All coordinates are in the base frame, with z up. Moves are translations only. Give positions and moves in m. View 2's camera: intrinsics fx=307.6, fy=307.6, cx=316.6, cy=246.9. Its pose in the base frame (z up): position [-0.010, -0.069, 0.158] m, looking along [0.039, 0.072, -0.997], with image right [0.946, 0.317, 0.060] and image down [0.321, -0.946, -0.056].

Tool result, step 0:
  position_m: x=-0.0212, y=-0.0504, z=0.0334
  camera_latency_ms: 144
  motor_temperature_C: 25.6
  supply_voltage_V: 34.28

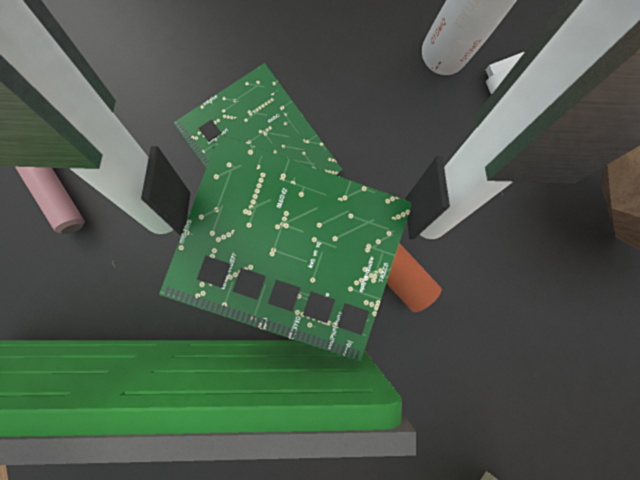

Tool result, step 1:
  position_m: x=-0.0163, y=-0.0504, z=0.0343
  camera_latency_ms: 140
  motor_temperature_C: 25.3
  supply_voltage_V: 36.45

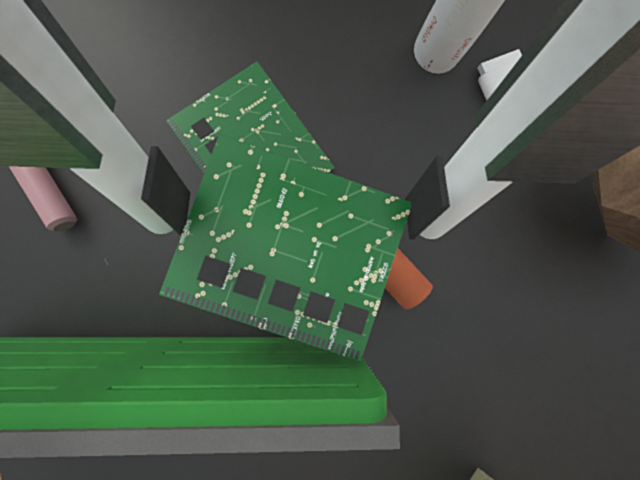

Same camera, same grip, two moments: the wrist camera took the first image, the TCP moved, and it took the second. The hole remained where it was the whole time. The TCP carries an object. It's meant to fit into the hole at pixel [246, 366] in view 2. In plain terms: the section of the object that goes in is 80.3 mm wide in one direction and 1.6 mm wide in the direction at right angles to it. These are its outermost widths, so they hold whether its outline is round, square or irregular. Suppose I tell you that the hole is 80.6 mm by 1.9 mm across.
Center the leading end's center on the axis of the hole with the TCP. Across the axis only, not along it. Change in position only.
x=-0.0058, y=-0.0019, z=-0.0061
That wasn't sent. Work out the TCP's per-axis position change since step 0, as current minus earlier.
x=0.0049, y=0.0000, z=0.0009
